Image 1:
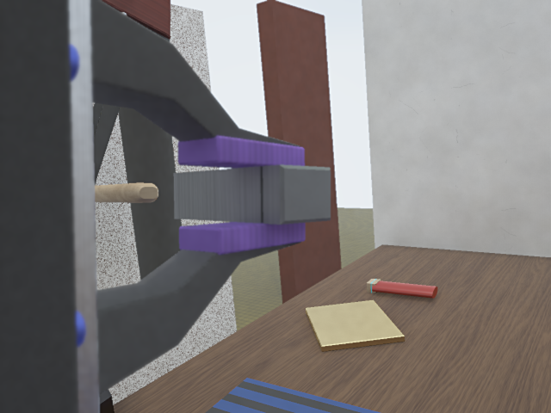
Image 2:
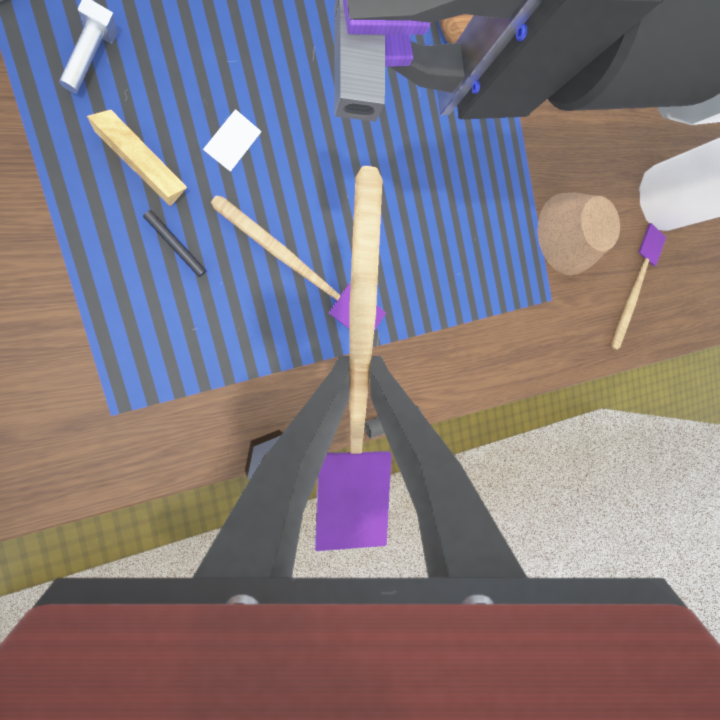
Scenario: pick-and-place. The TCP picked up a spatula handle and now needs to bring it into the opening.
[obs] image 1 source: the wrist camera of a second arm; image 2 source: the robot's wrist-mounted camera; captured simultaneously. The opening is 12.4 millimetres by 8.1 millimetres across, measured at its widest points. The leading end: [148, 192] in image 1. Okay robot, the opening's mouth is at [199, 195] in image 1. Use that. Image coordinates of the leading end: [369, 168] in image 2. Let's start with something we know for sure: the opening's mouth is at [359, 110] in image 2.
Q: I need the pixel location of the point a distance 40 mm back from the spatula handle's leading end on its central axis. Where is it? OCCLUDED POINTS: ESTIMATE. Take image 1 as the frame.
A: [102, 193]

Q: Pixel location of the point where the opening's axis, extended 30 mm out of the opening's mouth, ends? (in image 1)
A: [148, 196]

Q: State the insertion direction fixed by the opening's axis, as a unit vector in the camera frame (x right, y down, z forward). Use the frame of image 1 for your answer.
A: [0.70, 0.01, -0.72]

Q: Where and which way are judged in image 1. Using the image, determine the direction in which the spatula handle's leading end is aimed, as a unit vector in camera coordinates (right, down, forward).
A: [0.66, 0.01, -0.75]

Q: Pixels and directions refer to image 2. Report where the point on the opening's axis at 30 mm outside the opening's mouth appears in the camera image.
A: [359, 188]

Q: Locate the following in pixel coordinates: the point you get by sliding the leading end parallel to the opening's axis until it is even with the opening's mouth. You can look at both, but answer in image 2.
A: [369, 110]

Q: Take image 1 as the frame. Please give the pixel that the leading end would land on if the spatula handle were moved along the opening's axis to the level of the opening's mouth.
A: [187, 191]

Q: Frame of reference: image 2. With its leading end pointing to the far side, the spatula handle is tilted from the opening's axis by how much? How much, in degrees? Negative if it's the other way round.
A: 1

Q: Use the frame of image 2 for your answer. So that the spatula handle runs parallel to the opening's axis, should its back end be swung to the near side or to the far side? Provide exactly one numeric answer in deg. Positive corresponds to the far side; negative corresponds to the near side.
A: 1

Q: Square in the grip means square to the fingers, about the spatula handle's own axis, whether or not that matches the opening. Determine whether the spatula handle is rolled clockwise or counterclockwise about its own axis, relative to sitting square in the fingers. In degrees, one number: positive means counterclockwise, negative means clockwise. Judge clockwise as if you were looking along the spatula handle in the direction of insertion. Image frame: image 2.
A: -13
